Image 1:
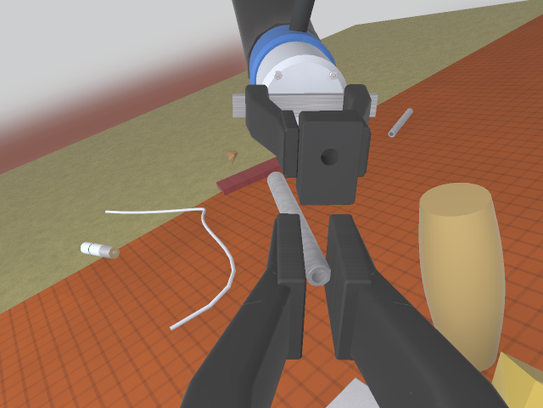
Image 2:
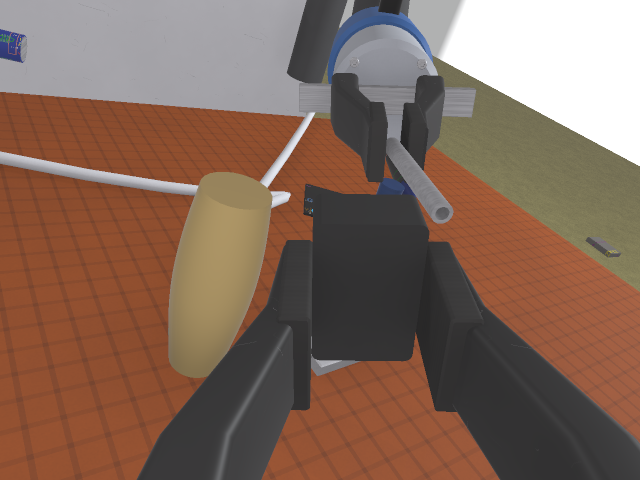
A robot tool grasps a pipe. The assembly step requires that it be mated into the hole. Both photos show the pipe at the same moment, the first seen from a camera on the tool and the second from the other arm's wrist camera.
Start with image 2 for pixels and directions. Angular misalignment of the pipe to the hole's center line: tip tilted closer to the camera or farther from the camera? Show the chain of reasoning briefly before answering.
Tip at (442, 213)
50 mm back along its center line: (398, 154)
If it were straight, that would be at (415, 154)
The difference has a component of 5.7 px closer to the camera
At about 2.44 px/mm, that's 5.7 / 2.44 = 2.3 mm
Its back end leans asin(2.3 / 50) = 3° that way, so its tip points farther from the camera
Final answer: farther

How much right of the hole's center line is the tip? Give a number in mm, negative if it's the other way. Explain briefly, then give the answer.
Tip at (442, 213), hole at (364, 249)
Gap along the axis ≈ 21.5 mm
Pushed straight in, it lands at (459, 251)
Its miss has a component of 90.5 px right
Scale that way ≈ 3.9 px/mm
Offset = 90.5 / 3.9 = 23.2 mm
Final answer: 23.2

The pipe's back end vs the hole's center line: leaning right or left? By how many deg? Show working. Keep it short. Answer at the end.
Tip at (442, 213)
50 mm back along its center line: (398, 154)
If it were straight, that would be at (415, 154)
The difference has a component of 16.2 px left
At about 2.67 px/mm, that's 16.2 / 2.67 = 6.1 mm
Its back end leans asin(6.1 / 50) = 7° that way, so its tip points right
Final answer: left, 7°

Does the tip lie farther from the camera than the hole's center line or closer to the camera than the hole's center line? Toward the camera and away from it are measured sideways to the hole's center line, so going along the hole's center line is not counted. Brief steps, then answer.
Image 2: tip at (442, 213), hole at (364, 249)
Image 1: tip at (275, 179), hole at (329, 157)
Let g be the gap along the axis, d the offset away from image 2's camera, and s the offset to the right in image 2
s ≈ 23.2 mm
In image 2 it looks 7.2 mm out along the axis: 0.52 g - 0.84 d + 0.15 s = 7.2
In image 1 it looks -0.9 mm out along the axis: 0.42 g + 0.62 d - 0.66 s = -0.9
Solving: g = 21.3 mm, d = 8.8 mm
Final answer: farther

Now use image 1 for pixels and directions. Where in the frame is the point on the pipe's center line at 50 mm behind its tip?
(309, 253)

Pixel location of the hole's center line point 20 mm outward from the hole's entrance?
(338, 176)

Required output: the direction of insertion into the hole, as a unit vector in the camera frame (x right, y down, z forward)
[-0.05, -0.48, 0.88]

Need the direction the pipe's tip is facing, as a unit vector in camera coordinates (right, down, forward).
[-0.18, -0.47, 0.86]

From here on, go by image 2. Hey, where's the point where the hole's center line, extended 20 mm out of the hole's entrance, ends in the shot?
(359, 214)

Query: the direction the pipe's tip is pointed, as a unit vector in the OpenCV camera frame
[0.13, 0.50, -0.86]

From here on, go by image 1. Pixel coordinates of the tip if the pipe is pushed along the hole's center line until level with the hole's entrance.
(272, 158)
